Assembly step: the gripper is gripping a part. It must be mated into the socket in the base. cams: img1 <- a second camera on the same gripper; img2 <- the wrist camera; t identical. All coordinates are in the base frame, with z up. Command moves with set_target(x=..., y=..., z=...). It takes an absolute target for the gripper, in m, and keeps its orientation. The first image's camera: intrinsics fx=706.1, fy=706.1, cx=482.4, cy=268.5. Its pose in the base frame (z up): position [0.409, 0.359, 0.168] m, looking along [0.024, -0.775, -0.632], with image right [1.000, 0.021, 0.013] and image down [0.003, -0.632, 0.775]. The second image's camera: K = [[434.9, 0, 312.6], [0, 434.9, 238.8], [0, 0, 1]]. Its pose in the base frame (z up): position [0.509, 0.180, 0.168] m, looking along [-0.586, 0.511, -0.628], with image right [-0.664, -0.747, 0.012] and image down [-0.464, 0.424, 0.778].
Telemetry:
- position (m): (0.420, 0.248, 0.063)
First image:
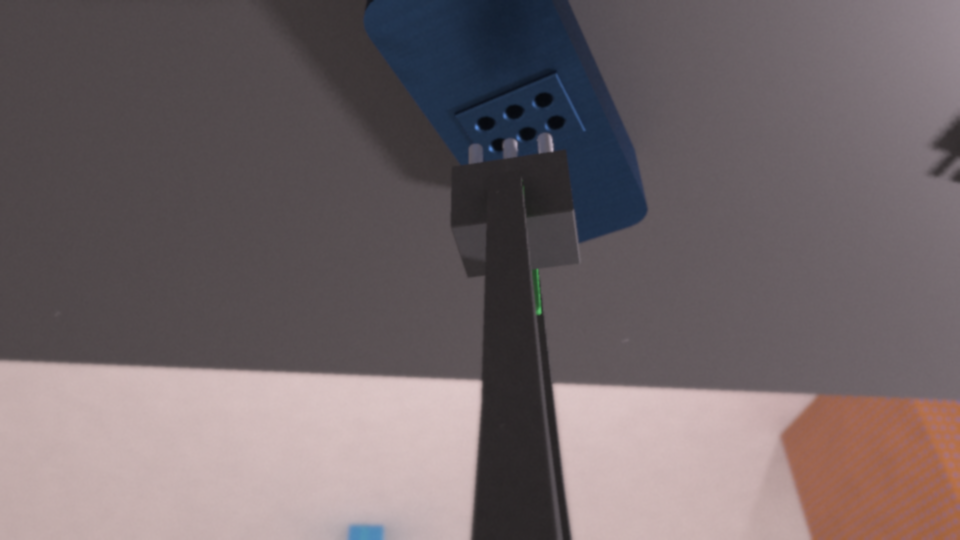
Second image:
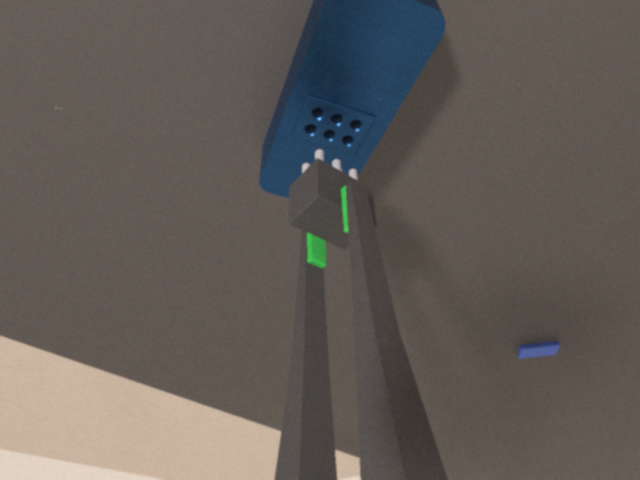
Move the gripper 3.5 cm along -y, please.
set_target(x=0.420, y=0.213, z=0.063)

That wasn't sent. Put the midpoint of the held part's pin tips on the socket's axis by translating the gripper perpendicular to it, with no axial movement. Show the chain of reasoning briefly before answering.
Now at (0.420, 0.248, 0.063)
Move by (0.003, -0.005, 0.000)
x: 0.420 + 0.003 = 0.423
y: 0.248 - 0.005 = 0.243
z: 0.063 + 0.000 = 0.063
So: set_target(x=0.423, y=0.243, z=0.063)
